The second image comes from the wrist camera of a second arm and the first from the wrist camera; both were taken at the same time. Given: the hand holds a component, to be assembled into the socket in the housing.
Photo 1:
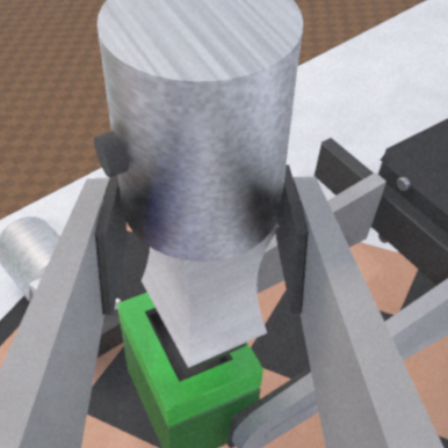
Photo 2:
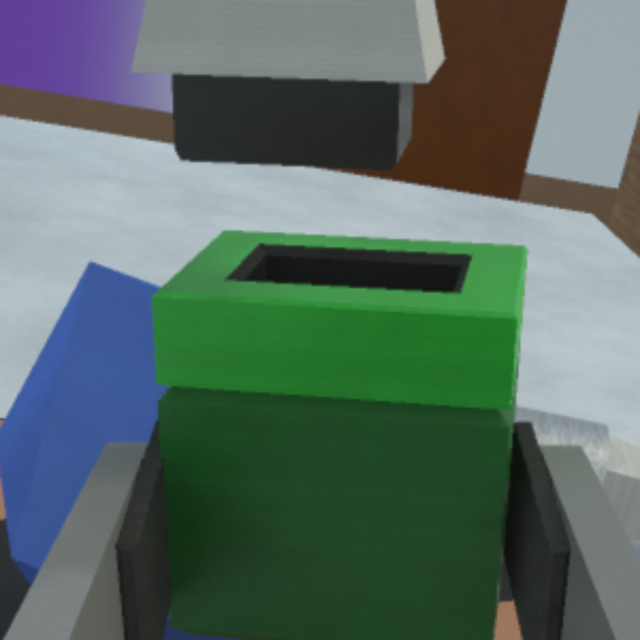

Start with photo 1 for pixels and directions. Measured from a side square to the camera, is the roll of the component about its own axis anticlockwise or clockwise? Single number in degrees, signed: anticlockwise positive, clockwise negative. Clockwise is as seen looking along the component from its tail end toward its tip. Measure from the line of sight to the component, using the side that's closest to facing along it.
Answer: 26
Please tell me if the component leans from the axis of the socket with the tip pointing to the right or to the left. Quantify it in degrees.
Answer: 0°
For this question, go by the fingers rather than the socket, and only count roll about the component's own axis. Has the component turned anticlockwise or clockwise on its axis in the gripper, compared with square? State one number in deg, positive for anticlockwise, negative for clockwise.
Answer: 26
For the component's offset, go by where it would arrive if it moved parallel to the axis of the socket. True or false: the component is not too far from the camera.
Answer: True
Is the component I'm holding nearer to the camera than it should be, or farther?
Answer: It's nearer than it should be.
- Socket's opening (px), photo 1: (187, 334)
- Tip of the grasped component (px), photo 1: (202, 325)
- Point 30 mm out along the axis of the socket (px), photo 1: (185, 266)
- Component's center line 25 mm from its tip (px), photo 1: (201, 263)
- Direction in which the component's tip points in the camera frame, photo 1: [0.01, 0.67, 0.74]
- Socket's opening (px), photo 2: (353, 267)
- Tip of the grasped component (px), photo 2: (297, 154)
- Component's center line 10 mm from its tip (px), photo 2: (297, 47)
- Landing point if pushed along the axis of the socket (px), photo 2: (297, 268)
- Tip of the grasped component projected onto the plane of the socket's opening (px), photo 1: (202, 349)
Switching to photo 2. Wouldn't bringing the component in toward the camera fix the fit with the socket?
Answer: No
